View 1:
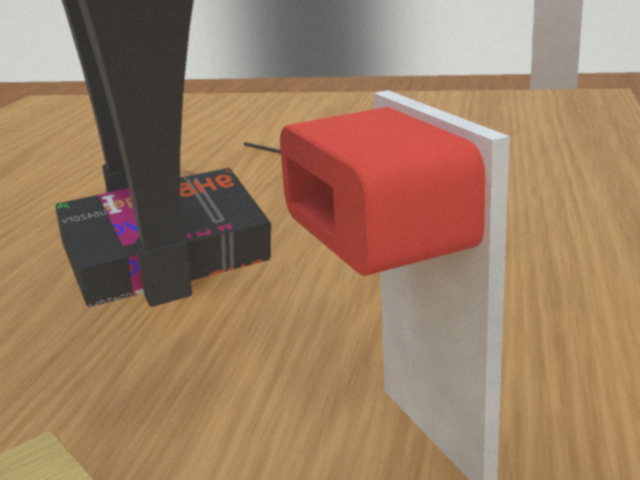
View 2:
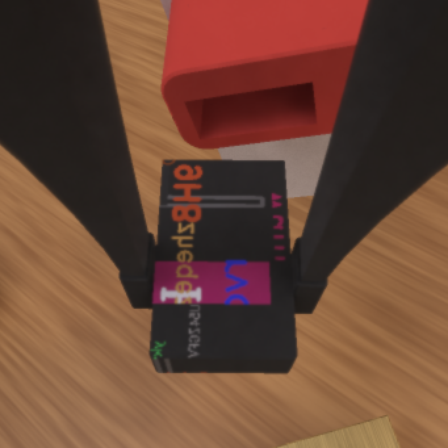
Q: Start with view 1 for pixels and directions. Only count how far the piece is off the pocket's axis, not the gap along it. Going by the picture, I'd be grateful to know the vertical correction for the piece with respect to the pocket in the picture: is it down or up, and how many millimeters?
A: Up, 1 mm
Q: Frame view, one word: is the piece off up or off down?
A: down
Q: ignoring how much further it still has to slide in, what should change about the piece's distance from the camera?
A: make it closer
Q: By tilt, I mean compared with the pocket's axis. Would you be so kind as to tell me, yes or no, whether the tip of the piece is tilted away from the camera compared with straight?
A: Yes
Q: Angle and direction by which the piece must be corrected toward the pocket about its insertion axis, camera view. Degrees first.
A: 14° counterclockwise
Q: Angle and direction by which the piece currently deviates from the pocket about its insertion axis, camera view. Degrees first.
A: 14° clockwise
